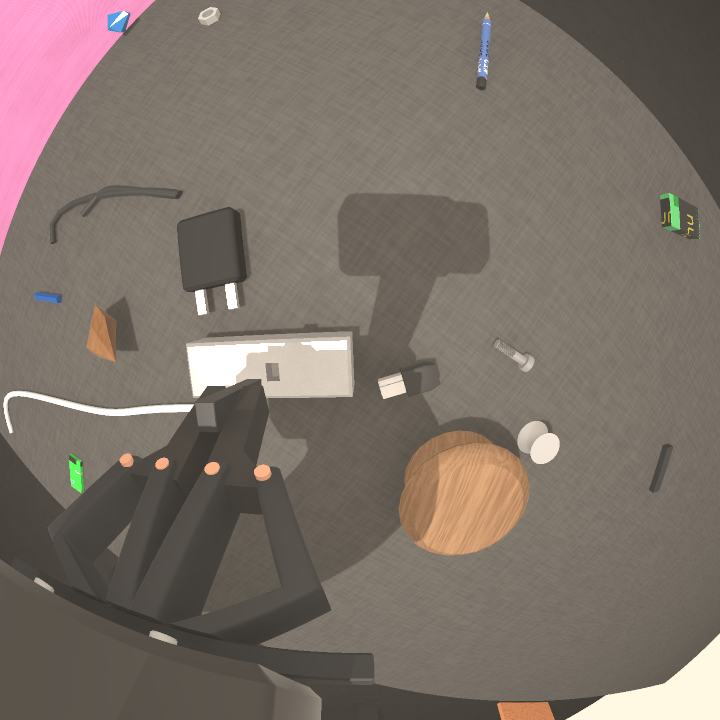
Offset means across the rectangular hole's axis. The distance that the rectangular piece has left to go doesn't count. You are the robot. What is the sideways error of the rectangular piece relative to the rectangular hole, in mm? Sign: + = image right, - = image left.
+1.5 mm
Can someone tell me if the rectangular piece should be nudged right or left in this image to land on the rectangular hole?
It should be nudged left.
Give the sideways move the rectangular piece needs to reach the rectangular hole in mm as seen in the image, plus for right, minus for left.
-1.5 mm
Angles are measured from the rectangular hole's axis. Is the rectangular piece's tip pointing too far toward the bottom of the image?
Yes
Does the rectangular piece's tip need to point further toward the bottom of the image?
No
